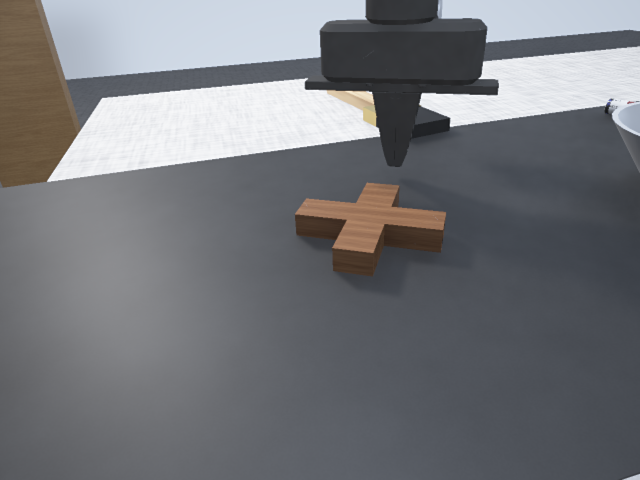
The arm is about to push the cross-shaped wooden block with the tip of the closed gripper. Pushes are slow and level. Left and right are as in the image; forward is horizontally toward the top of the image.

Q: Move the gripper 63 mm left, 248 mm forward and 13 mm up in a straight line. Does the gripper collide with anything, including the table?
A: No
